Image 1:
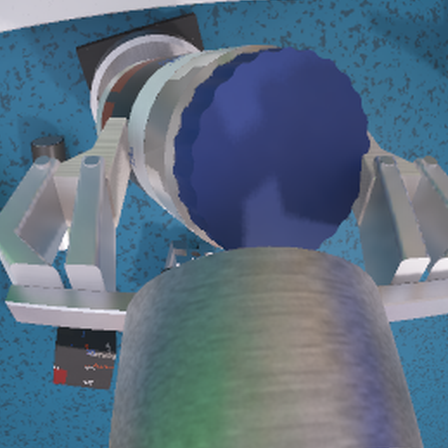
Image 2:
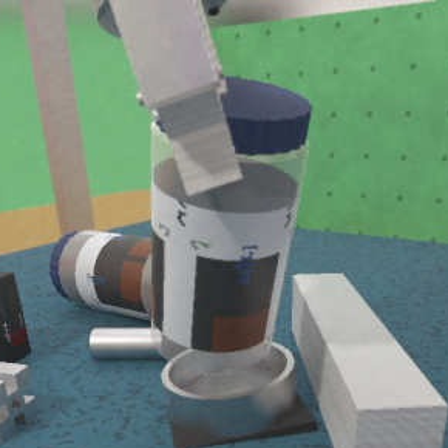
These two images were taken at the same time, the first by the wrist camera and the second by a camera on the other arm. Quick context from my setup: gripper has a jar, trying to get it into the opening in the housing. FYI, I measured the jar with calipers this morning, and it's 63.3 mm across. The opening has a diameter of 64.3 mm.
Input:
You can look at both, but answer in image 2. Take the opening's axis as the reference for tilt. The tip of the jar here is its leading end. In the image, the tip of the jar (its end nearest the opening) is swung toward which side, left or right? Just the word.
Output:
left
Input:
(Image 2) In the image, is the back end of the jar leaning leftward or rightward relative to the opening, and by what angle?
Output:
Rightward, 11°
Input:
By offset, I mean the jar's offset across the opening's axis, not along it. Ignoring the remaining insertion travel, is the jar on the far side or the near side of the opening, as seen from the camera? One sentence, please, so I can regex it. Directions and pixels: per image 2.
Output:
It is on the far side.
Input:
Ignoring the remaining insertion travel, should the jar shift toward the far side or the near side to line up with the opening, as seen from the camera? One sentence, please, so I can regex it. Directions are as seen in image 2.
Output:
It should shift toward the near side.
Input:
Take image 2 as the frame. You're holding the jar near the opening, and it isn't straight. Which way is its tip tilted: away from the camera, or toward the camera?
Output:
away
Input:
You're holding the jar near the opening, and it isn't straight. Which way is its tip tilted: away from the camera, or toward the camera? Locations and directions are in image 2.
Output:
away
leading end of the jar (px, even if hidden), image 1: (155, 120)
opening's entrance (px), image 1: (155, 99)
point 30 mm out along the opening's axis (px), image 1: (161, 117)
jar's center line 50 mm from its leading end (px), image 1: (193, 131)
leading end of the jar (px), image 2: (211, 337)
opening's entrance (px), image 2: (227, 365)
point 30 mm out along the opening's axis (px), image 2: (220, 313)
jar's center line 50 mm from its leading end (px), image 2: (219, 253)
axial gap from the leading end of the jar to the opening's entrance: 16.1 mm
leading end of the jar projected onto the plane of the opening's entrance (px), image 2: (215, 364)
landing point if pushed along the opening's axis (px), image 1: (152, 111)
